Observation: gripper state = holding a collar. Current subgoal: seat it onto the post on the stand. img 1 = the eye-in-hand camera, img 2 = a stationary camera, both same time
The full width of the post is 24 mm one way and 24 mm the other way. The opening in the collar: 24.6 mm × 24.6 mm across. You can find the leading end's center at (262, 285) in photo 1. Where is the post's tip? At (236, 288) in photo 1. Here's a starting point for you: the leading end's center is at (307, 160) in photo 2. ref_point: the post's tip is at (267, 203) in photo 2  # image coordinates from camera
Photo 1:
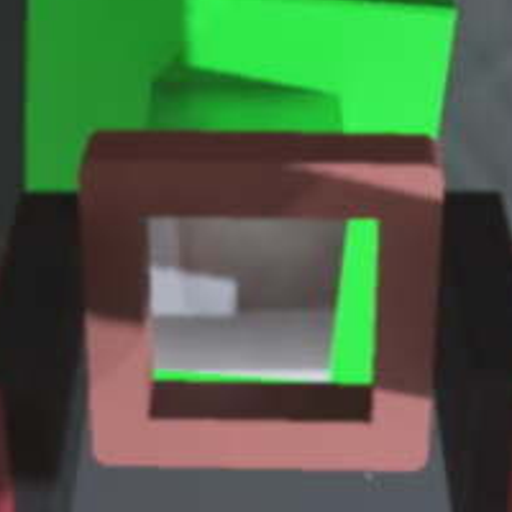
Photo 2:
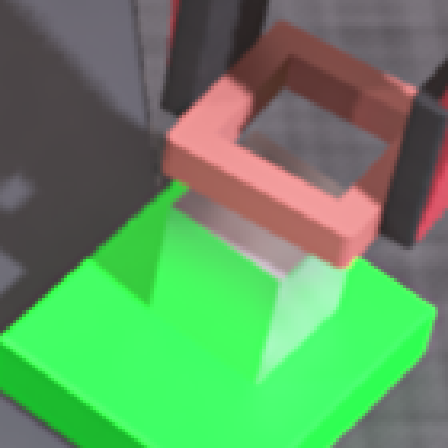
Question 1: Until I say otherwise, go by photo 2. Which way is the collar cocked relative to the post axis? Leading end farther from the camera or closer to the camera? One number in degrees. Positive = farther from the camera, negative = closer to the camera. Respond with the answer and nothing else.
-3
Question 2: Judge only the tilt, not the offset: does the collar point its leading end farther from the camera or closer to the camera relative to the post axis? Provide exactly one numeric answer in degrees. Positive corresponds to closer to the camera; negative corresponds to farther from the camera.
3
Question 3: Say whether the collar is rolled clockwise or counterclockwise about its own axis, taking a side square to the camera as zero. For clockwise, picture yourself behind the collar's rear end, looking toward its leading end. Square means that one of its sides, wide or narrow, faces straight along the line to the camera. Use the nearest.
Clockwise
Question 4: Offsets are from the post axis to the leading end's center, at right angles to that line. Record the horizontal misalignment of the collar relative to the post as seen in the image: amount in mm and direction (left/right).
5 mm right
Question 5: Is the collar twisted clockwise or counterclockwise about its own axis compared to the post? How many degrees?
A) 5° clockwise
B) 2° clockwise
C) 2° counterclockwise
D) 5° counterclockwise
D
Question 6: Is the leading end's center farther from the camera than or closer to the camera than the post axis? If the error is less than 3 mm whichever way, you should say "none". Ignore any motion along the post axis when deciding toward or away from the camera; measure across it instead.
Farther
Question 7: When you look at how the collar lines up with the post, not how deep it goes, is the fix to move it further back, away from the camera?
No
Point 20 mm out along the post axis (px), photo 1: (234, 385)
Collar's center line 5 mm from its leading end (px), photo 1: (260, 307)
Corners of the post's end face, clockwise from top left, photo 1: (137, 189), (351, 205), (328, 381), (128, 367)
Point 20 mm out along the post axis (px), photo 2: (285, 127)
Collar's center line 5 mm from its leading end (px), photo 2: (311, 140)
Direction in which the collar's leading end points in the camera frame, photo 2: [-0.04, 0.65, 0.76]
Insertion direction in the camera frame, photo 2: [-0.04, 0.61, 0.79]
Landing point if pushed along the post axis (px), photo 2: (299, 192)
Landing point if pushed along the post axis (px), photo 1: (262, 246)
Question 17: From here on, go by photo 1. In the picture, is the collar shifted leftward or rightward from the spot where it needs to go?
It's shifted rightward.
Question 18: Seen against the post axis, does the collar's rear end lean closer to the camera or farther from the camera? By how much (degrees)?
Closer, 2°
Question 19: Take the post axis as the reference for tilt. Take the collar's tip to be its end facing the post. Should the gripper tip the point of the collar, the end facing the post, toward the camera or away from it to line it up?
Toward the camera
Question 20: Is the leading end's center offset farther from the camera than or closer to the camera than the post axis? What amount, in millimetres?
Closer, 6 mm
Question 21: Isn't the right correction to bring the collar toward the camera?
No
